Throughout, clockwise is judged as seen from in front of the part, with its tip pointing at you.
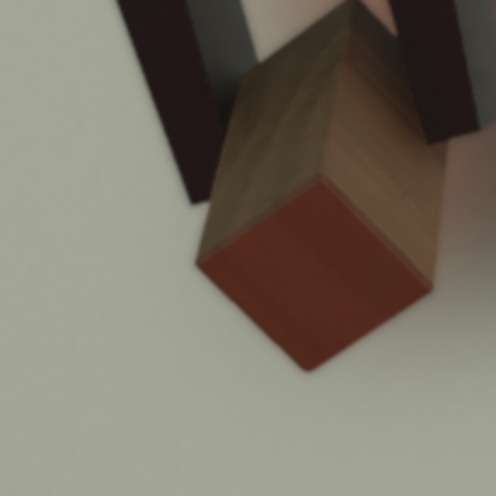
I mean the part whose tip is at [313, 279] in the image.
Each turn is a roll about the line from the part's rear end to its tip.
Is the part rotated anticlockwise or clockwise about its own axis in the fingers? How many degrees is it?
Anticlockwise, 21°
